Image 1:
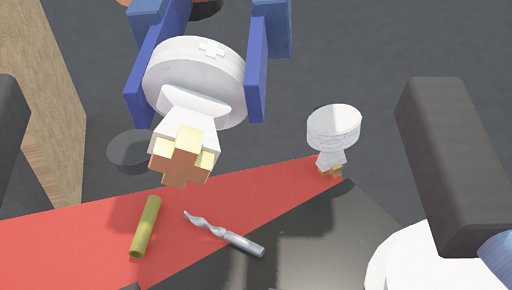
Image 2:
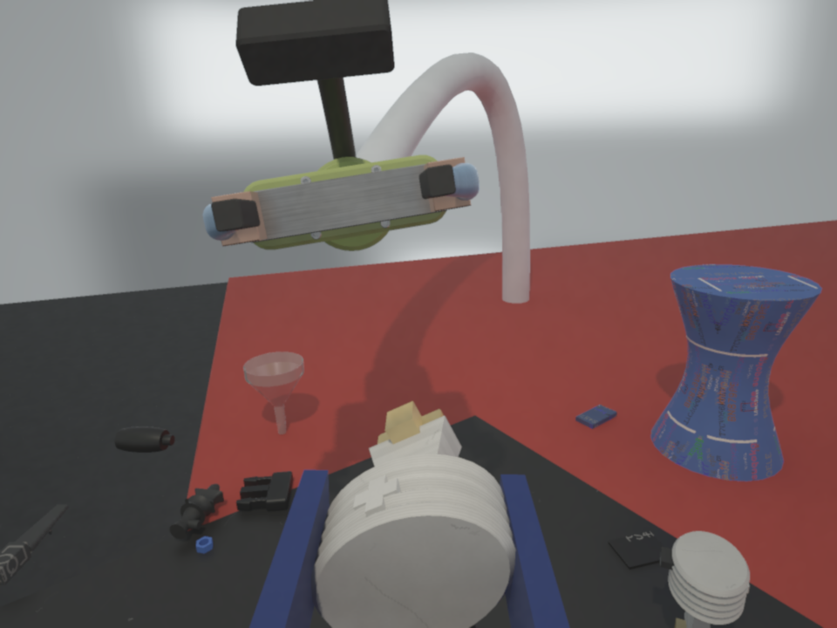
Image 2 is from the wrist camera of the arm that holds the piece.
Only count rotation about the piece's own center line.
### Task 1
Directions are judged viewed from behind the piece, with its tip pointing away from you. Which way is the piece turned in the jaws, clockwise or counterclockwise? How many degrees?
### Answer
counterclockwise, 28 degrees
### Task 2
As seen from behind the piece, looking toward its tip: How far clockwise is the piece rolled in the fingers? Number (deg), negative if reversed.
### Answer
-28
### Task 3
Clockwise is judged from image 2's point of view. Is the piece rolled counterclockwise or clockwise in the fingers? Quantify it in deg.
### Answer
counterclockwise, 28 degrees
